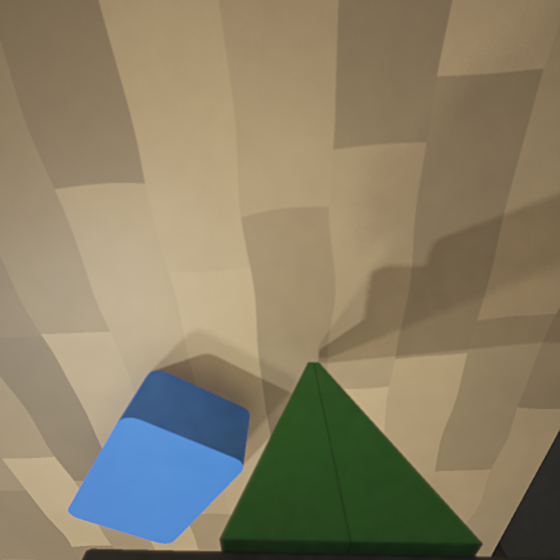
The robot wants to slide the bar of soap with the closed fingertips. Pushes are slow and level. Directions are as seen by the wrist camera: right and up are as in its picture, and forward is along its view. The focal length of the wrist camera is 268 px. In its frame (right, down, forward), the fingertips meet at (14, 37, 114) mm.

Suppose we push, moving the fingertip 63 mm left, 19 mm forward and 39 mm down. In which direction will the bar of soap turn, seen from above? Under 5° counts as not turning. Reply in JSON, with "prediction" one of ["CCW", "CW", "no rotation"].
{"prediction": "no rotation"}
